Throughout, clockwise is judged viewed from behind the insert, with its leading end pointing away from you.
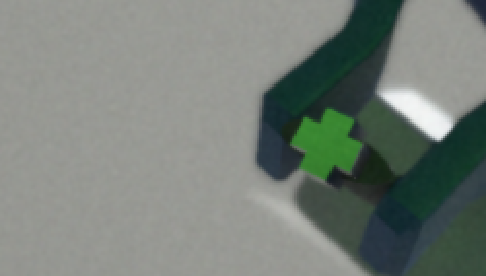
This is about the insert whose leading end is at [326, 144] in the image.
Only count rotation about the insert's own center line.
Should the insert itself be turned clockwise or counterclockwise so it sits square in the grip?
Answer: Counterclockwise
